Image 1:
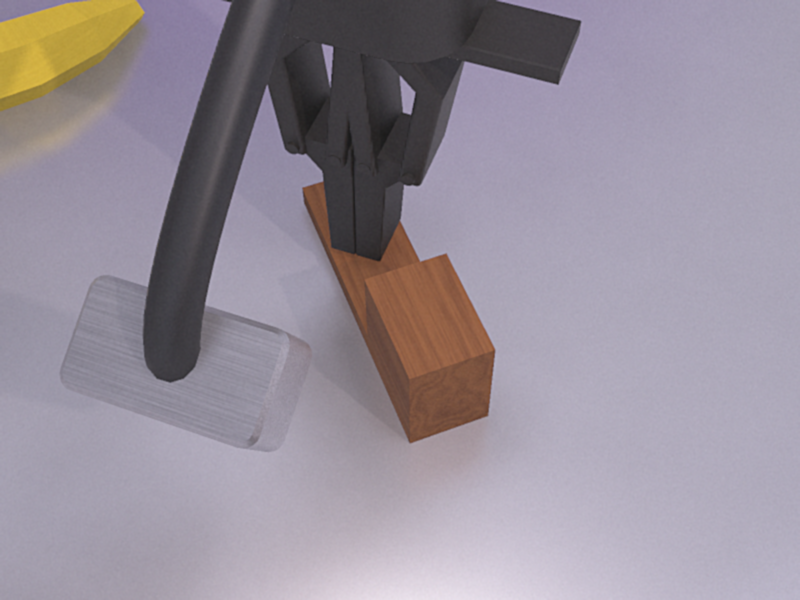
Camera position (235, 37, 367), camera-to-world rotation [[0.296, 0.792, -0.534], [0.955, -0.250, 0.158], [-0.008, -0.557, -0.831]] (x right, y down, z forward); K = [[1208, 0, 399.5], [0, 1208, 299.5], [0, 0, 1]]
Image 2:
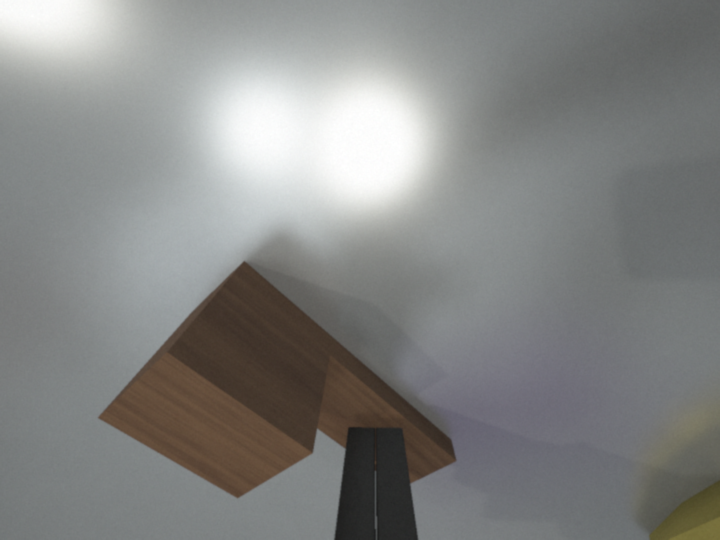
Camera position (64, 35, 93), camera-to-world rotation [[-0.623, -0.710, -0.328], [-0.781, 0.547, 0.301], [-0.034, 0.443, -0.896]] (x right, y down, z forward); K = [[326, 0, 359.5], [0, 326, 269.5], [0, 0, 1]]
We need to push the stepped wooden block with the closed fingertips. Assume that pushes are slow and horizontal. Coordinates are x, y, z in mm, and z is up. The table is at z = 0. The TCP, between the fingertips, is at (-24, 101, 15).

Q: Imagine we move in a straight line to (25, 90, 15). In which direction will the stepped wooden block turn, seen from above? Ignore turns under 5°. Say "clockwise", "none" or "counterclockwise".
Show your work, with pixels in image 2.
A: The push goes from (375, 446) to (306, 346).
In image 2, it goes mostly up.
The center of mass is at (284, 385). Projected to the push's height, it's at (286, 380).
The push's line passes right of the center of mass.
Pushing up, right of the center of mass, turns it counterclockwise.
Answer: counterclockwise
